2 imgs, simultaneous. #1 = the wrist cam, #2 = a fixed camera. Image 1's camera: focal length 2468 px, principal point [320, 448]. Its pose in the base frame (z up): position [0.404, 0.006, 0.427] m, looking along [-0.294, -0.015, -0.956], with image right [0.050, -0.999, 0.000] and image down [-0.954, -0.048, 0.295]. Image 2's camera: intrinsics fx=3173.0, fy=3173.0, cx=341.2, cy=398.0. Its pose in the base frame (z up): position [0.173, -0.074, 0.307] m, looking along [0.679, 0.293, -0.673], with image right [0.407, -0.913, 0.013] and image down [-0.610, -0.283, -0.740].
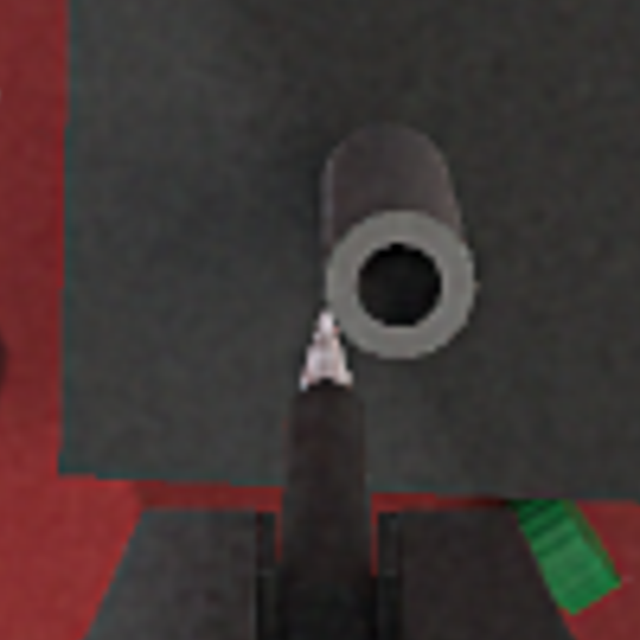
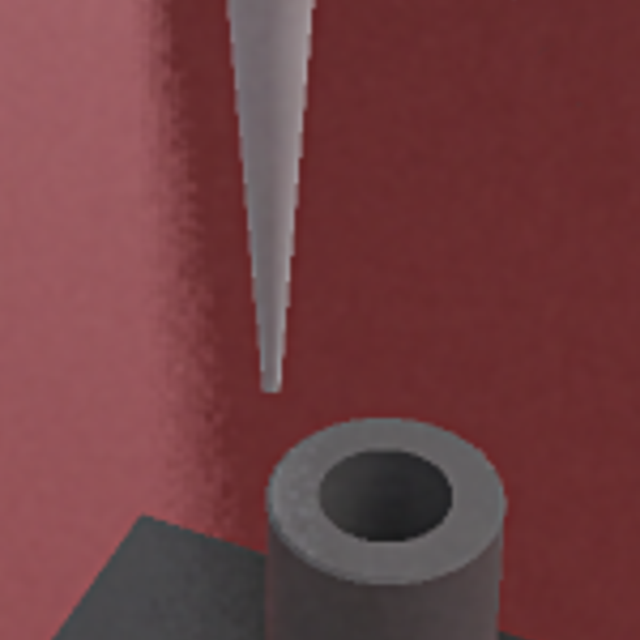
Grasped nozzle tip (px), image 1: [325, 316]
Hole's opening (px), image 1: [399, 286]
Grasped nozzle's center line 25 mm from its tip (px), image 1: [325, 373]
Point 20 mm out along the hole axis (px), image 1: [404, 327]
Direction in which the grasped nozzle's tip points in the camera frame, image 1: [0.00, -0.29, 0.96]
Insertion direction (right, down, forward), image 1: [0.00, -0.29, 0.96]
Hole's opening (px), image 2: [385, 495]
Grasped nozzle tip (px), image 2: [271, 387]
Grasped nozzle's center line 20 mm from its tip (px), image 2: [270, 178]
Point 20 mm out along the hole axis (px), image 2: [391, 297]
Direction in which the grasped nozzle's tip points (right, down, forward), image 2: [-0.01, 0.74, 0.67]
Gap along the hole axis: 9.3 mm
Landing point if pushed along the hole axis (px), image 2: [271, 477]
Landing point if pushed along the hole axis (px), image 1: [325, 297]

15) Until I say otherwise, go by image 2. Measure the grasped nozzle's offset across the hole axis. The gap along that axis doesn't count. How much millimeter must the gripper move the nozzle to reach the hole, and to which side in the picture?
8.8 mm to the right

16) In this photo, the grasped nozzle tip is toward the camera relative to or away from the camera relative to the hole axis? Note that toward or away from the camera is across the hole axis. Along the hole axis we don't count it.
Away

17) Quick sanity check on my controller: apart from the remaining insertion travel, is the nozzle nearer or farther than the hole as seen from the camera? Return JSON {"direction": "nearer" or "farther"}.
{"direction": "farther"}
